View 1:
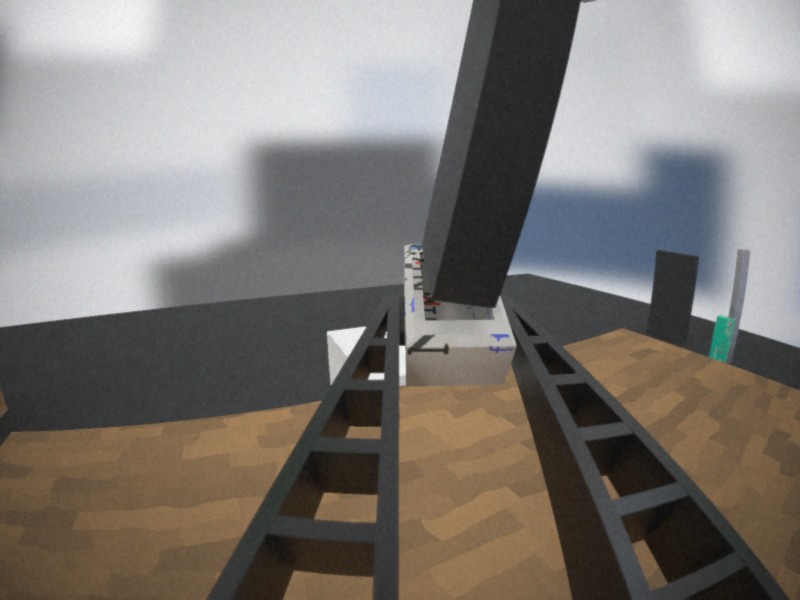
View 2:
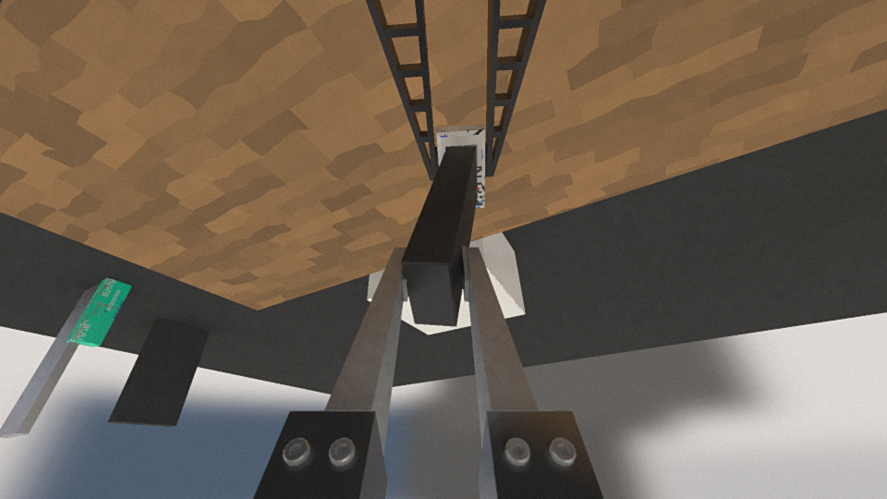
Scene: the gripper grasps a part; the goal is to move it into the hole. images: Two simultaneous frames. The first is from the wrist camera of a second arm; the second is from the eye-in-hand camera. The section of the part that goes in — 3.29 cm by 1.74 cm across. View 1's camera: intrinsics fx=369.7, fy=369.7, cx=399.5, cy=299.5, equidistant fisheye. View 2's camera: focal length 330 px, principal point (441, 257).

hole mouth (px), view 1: (453, 282)
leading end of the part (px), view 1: (454, 275)
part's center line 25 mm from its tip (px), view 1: (475, 195)
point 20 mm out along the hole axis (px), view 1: (459, 223)
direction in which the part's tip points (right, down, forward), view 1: [-0.17, 0.83, 0.53]
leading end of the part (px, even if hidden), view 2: (462, 172)
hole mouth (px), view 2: (462, 173)
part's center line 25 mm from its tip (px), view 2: (457, 191)
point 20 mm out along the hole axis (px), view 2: (463, 184)
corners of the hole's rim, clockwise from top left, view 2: (445, 146), (477, 144), (477, 198), (448, 200)
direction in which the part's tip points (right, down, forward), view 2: [0.16, -0.63, 0.76]
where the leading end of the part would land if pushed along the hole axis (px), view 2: (462, 170)
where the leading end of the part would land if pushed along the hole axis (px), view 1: (452, 285)
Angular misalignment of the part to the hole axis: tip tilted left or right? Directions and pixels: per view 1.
left
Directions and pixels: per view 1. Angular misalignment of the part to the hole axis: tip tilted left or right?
left
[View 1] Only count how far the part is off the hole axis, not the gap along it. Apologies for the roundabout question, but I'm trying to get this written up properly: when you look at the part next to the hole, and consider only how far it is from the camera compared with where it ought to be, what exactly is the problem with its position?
It's too close to the camera
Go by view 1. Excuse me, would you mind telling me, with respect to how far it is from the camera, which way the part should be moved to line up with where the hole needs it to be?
Farther from the camera
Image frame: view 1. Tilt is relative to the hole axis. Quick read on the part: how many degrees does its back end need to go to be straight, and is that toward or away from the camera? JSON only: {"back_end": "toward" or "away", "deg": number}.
{"back_end": "toward", "deg": 8.2}
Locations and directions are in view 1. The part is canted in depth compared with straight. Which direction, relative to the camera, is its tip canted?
Toward the camera
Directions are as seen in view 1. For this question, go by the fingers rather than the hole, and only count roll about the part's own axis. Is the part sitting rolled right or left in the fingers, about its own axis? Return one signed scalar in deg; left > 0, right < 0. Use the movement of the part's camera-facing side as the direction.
-5.4
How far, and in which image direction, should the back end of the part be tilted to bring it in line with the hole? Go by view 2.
10.5° to the right
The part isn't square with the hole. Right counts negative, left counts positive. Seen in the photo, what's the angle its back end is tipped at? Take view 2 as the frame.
10.5°
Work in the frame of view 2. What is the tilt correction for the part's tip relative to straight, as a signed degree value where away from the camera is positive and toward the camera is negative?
+5.2°
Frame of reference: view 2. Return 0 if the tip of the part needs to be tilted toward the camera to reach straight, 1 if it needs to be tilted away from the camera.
1
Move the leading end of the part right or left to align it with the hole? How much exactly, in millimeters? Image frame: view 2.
0.6 mm left
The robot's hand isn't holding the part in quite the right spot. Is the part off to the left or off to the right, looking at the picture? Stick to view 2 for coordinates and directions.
It's off to the right.
